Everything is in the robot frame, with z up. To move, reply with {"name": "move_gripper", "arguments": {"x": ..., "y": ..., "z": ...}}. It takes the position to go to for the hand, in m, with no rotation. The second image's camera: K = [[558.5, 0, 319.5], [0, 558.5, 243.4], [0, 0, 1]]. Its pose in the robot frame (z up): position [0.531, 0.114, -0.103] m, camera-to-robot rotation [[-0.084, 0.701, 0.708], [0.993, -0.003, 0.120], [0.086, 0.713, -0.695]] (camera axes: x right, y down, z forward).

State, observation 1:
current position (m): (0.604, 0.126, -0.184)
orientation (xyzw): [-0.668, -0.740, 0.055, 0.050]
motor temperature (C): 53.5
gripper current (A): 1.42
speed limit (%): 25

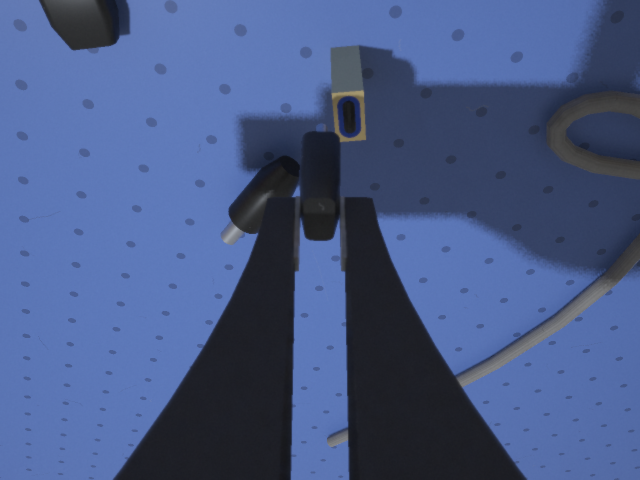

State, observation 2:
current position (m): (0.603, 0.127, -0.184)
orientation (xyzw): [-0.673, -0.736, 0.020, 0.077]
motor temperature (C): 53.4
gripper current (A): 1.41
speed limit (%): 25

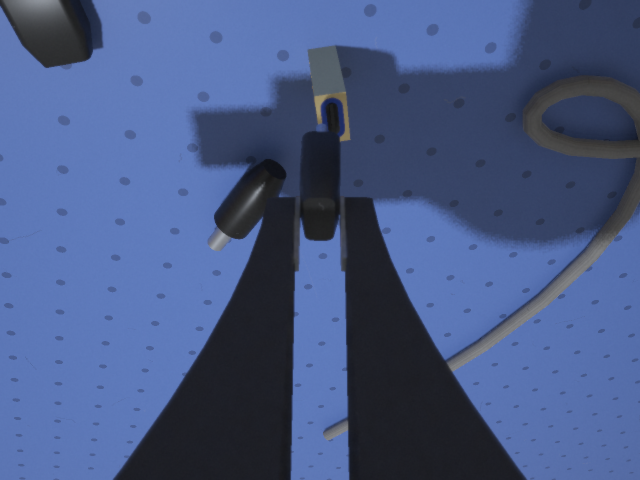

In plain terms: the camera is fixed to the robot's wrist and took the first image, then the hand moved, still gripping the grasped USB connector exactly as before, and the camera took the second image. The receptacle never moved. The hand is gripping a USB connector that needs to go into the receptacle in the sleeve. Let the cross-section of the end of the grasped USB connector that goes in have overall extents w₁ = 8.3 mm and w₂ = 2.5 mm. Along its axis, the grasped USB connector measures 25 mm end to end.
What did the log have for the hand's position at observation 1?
(0.604, 0.126, -0.184)
